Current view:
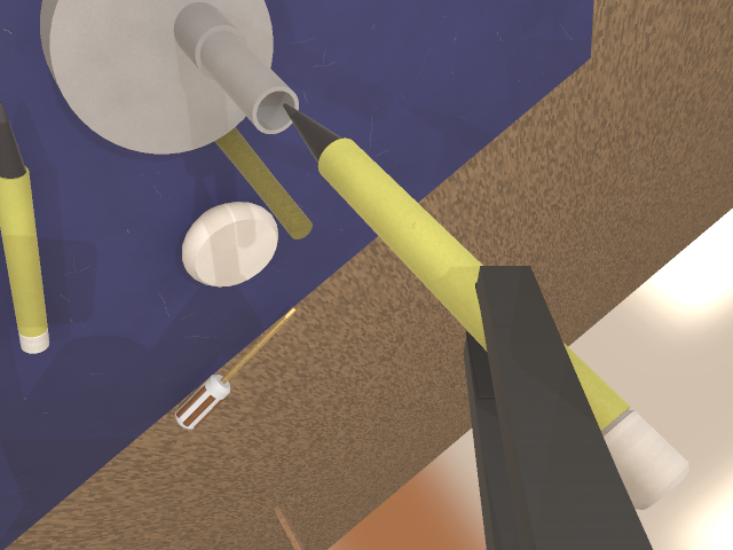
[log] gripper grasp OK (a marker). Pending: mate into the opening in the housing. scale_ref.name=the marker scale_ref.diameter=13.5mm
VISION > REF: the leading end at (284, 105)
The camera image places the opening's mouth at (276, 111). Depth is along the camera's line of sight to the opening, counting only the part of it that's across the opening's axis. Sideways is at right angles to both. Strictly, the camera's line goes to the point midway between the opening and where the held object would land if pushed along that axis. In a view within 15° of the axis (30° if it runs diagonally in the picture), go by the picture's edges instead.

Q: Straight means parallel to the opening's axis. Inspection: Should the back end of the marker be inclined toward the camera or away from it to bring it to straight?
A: The back end should be inclined 2.1° toward the camera.
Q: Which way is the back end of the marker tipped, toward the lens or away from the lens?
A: Away from the lens
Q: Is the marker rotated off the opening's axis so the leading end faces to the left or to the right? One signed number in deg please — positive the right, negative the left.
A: -0.5
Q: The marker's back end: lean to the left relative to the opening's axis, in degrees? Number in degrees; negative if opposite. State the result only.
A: -0.5
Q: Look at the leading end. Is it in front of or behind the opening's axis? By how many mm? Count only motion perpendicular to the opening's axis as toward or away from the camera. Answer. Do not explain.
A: in front, 9.1 mm
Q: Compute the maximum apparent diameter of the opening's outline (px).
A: 43 px
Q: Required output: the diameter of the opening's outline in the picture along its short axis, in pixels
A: 34 px
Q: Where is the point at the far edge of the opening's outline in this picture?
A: (287, 123)
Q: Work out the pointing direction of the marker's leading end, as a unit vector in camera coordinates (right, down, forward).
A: [-0.57, -0.66, 0.48]
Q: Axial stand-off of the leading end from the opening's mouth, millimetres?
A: 11.9 mm
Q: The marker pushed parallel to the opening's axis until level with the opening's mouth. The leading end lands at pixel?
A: (268, 87)
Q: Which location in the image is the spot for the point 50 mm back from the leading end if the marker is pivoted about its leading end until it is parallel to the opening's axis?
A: (371, 194)
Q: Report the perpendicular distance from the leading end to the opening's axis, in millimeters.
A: 9.7 mm
